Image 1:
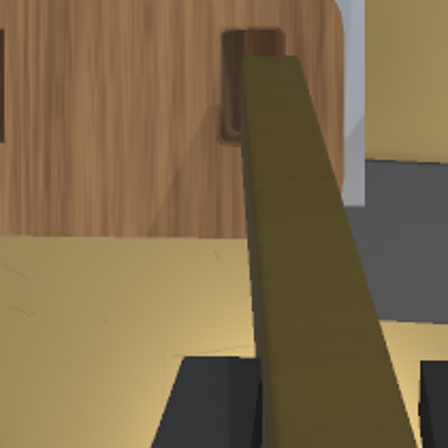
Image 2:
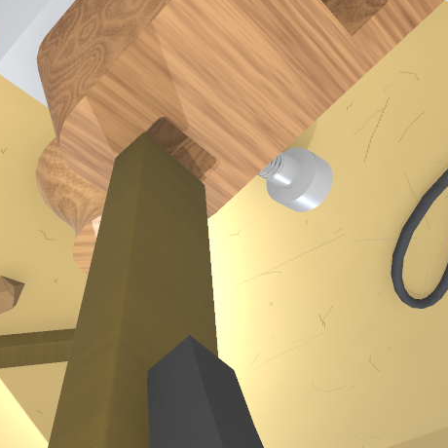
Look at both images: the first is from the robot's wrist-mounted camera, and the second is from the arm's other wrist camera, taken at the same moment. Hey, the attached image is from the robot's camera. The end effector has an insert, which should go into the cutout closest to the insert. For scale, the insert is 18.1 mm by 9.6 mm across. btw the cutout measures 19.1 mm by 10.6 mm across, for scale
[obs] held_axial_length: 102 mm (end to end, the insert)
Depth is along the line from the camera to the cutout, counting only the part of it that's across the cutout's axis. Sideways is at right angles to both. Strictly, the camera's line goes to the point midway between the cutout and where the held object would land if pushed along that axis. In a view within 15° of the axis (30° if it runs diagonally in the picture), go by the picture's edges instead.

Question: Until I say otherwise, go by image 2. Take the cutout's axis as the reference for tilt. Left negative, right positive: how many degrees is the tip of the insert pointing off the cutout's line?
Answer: 14°
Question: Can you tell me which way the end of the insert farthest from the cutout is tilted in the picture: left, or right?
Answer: Left
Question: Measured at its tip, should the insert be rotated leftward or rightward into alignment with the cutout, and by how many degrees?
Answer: Leftward, 14°
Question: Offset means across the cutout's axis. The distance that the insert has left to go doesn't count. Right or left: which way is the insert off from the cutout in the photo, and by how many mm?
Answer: Left, 4.5 mm
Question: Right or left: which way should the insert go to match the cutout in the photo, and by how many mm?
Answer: Right, 4.5 mm
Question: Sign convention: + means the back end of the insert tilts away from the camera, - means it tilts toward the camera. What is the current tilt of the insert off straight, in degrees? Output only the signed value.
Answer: -14
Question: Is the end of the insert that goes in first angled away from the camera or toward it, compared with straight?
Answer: away
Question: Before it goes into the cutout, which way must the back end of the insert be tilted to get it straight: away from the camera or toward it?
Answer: The back end must be tilted 14° away from the camera.
